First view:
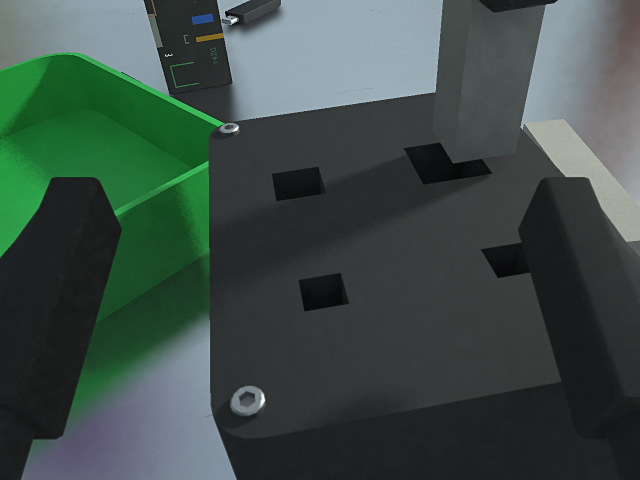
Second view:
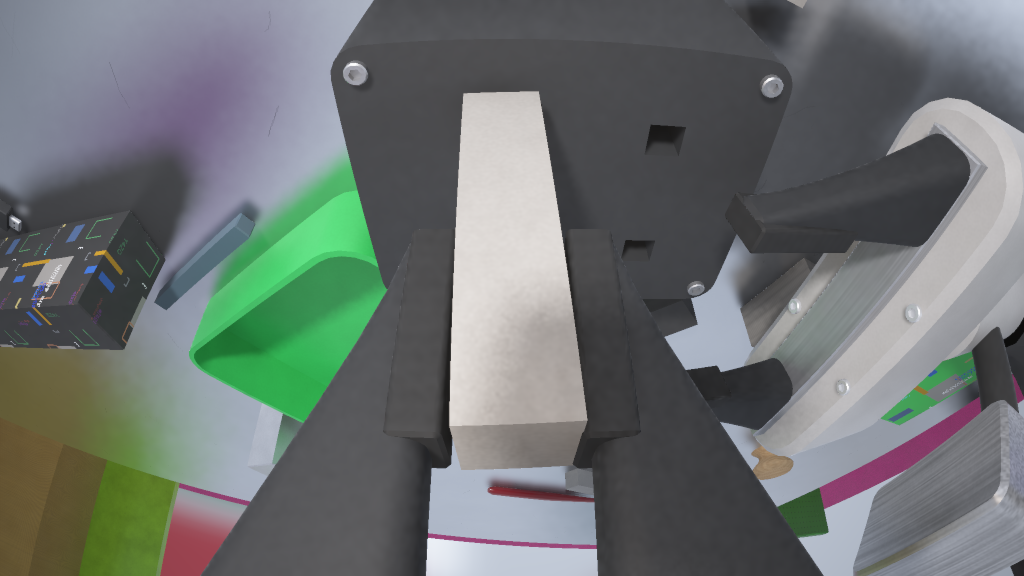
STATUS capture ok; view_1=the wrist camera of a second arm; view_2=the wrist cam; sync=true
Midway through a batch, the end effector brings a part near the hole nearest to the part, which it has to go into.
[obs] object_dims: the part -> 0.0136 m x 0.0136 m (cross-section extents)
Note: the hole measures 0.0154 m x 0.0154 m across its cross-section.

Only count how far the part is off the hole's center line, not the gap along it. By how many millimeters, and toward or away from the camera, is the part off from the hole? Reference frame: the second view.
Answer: 6 mm toward the camera.
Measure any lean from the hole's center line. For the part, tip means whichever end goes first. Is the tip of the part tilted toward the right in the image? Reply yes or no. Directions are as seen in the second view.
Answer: no
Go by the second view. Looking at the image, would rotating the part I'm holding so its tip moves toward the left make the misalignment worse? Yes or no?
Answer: Yes
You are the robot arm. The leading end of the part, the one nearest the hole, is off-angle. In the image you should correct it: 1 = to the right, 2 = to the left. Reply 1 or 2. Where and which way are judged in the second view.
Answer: 1
